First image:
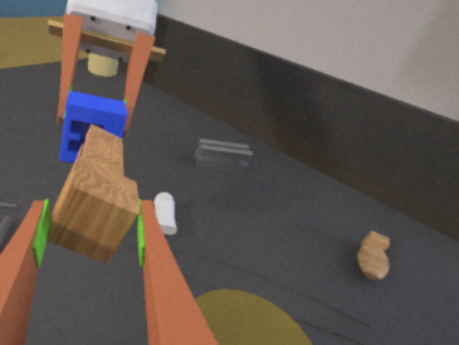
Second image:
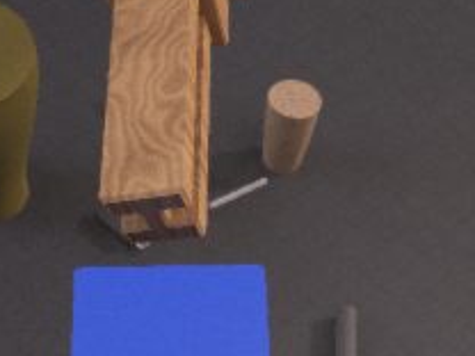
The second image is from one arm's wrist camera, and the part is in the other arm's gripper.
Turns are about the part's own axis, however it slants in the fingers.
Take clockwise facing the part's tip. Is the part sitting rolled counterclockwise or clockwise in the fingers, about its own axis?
counterclockwise

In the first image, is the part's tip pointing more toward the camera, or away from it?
away

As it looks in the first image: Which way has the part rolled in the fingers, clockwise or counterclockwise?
clockwise
